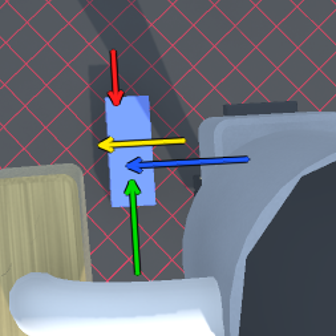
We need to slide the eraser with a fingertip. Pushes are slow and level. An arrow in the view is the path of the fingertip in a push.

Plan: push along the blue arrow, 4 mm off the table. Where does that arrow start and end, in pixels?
From (246, 159) to (129, 165)

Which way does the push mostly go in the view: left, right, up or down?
left

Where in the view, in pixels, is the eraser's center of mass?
(129, 149)

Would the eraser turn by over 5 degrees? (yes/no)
yes
